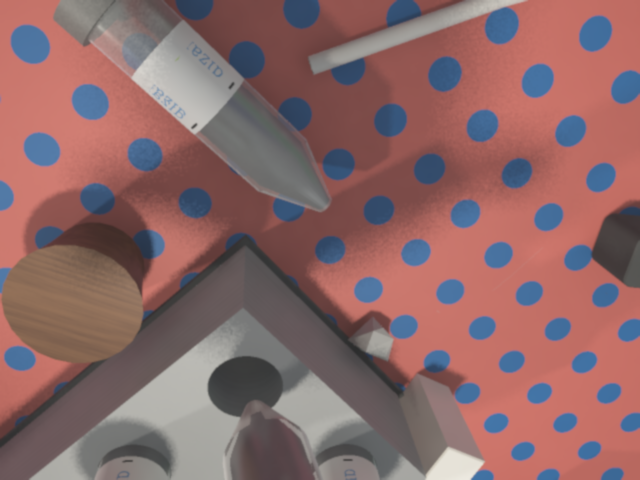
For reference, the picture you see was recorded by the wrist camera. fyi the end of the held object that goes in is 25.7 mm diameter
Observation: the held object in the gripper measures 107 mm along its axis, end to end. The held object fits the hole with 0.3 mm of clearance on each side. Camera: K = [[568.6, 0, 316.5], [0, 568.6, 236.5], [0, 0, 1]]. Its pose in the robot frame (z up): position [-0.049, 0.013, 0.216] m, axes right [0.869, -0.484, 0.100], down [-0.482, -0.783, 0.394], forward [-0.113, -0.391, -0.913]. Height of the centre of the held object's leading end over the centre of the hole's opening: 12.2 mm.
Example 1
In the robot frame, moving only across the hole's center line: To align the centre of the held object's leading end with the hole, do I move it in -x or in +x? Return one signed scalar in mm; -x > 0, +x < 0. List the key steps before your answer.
Move right ≈ -3.2 mm, along [0.85, -0.53, 0.00]
Move away from the camera ≈ 1.0 mm, along [-0.53, -0.85, 0.00]
x: -3.2 × 0.85 + 1.0 × -0.53 = -3.2 mm
=> 3.2
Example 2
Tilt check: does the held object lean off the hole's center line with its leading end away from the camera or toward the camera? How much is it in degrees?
Away, 4 degrees
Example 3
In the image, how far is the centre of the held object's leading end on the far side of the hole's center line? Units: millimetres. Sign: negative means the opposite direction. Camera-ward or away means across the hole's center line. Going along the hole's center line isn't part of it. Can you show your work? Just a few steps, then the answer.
Leading end at (254, 408), hole at (245, 387)
Gap along the axis ≈ 12.2 mm
Pushed straight in, it lands at (254, 385)
Its miss has a component of 2.4 px toward the camera
Scale that way ≈ 2.35 px/mm
Offset = 2.4 / 2.35 = 1.0 mm
=> -1.0
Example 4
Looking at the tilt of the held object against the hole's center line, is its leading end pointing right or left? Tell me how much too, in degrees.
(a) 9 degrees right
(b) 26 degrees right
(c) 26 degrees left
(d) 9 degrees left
d
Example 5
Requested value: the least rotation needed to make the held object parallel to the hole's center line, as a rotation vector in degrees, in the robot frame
[-1, -10, 0]
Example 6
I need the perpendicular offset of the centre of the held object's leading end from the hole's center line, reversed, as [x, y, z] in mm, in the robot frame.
[-3.2, 0.9, 0.0]
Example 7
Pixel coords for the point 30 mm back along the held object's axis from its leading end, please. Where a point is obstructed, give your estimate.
(271, 472)
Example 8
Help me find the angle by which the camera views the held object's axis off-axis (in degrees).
37 degrees
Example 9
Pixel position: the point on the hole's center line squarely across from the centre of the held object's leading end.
(245, 411)
